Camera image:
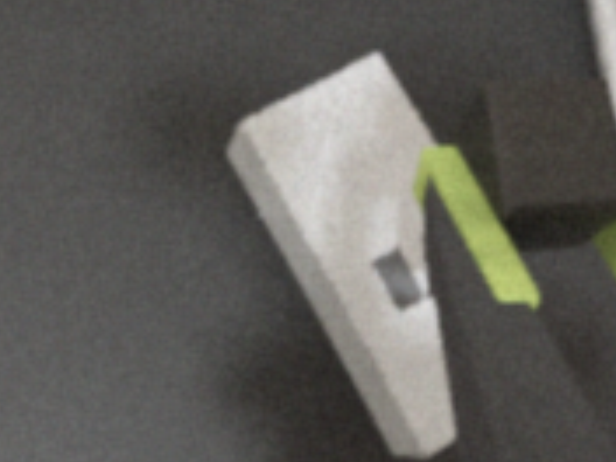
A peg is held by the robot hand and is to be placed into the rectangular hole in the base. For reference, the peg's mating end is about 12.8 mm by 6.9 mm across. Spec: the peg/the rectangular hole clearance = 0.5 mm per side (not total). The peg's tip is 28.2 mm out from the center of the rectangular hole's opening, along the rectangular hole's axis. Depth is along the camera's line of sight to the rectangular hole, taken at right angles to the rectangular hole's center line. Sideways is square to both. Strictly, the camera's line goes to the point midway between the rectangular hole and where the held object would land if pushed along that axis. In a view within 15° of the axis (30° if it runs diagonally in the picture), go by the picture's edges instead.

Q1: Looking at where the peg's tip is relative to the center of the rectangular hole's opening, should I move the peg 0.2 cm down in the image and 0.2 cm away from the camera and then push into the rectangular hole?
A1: Not yet. That move goes the wrong way. Tilt the peg's rear end 5.9 deg down in the image and 5.9 deg away from the camera, pivoting on its tip. Turn it 27.4 deg counterclockwise, as seen from its rear end. Move the peg 0.2 cm up in the image and 0.2 cm away from the camera. Then push it straight in.
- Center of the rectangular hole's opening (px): (399, 279)
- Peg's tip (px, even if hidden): (440, 268)
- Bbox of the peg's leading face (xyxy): [424, 239, 456, 297]
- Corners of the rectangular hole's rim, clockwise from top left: (371, 262), (398, 246), (427, 297), (400, 313)
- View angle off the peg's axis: 18.5 deg
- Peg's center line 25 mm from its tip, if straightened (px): (491, 242)
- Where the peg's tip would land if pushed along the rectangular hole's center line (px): (397, 289)
